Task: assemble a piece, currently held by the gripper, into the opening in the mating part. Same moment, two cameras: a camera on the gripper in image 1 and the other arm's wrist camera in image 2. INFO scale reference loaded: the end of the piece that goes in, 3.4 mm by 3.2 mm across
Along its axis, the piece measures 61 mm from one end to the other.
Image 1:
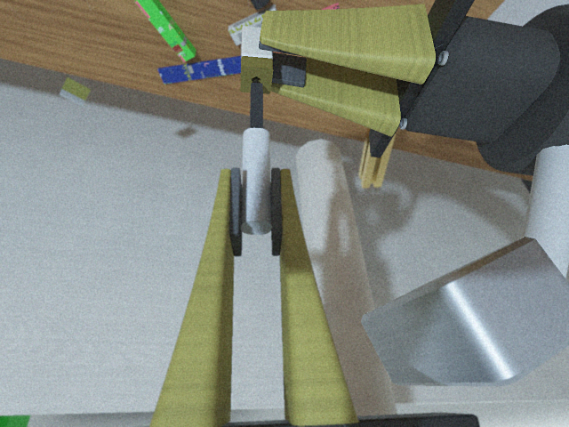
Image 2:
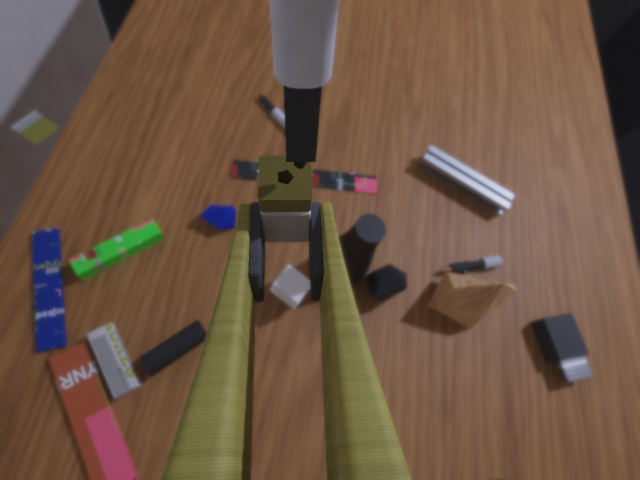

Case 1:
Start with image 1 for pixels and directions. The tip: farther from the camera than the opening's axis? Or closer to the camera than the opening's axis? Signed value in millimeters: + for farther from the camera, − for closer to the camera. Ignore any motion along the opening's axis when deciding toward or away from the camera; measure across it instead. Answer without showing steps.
-3
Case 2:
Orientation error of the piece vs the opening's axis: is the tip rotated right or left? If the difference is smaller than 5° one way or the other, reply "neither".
neither
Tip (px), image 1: (256, 80)
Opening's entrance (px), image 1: (256, 80)
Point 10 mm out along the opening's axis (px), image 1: (256, 99)
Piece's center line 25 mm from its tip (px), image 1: (256, 132)
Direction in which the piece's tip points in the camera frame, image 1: [-0.04, -0.88, 0.48]
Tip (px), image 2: (300, 166)
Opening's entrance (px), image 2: (285, 177)
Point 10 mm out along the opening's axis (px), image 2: (283, 150)
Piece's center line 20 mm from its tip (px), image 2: (301, 100)
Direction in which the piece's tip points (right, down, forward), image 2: [-0.06, 0.40, 0.91]
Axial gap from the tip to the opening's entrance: 4 mm
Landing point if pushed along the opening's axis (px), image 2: (300, 176)
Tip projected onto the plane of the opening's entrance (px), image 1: (256, 73)
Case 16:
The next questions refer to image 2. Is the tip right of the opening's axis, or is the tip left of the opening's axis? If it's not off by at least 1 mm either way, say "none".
Right
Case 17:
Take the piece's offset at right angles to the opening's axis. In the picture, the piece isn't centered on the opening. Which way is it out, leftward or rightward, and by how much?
Rightward, 3 mm
